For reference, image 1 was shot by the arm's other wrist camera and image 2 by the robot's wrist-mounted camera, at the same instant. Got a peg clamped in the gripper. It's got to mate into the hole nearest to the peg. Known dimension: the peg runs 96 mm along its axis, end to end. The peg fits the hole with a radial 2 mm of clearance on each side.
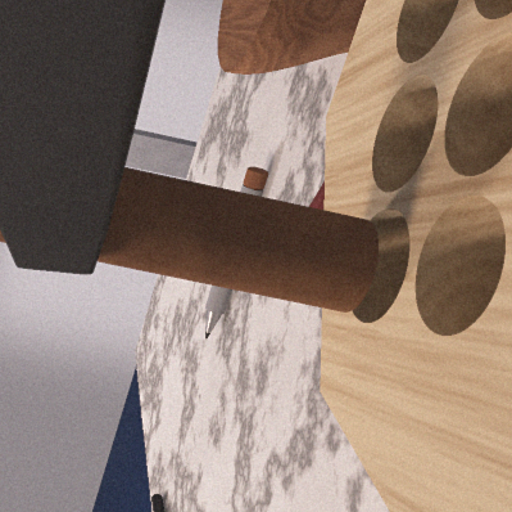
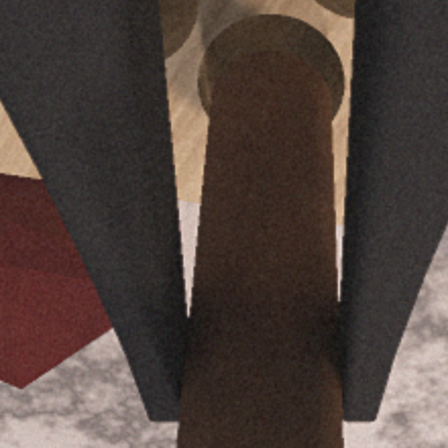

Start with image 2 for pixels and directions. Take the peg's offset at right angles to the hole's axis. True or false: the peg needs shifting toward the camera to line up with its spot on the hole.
True

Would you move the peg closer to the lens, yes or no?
Yes
